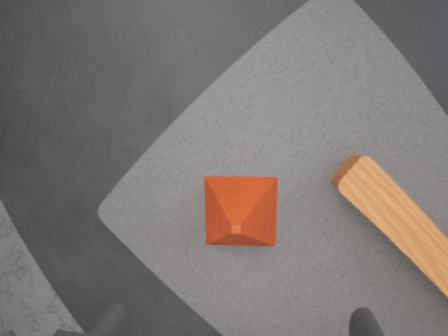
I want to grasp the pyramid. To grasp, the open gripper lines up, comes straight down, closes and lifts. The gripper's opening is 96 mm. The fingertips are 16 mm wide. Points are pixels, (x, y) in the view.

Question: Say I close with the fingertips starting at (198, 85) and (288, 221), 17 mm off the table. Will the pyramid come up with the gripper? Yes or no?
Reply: No
